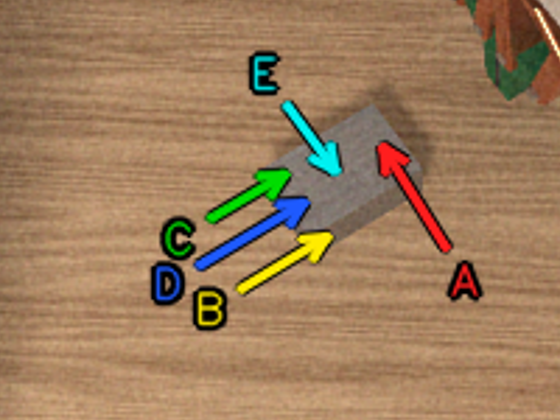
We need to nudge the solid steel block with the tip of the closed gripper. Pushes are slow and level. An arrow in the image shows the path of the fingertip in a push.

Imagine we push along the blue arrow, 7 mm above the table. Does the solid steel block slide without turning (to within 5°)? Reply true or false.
true

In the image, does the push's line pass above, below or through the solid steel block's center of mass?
Through it

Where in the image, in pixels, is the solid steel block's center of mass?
(343, 180)
